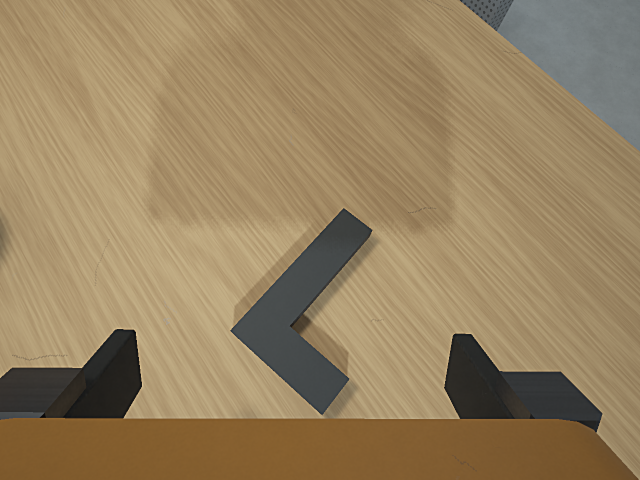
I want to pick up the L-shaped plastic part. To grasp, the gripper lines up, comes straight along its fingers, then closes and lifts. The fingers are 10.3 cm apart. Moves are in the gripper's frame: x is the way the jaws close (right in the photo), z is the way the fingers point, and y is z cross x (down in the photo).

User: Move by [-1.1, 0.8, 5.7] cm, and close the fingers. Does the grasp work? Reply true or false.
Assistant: false
